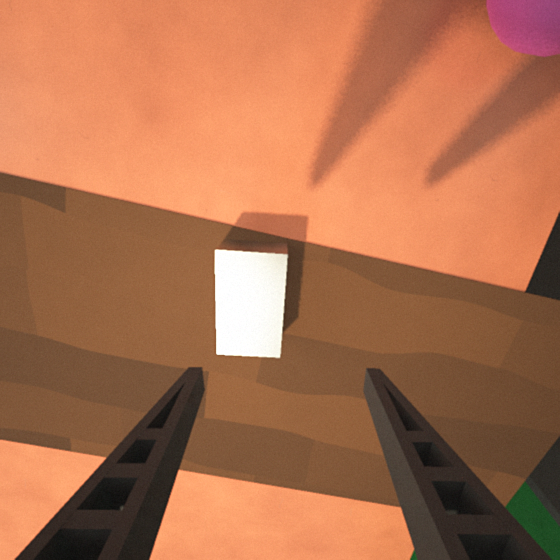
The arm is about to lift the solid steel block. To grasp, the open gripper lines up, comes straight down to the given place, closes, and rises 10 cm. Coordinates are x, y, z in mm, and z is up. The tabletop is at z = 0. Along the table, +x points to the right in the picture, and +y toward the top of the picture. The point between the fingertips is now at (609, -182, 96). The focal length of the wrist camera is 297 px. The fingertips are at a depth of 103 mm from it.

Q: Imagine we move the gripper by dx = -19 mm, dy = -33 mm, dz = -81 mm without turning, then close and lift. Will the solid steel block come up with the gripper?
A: Yes
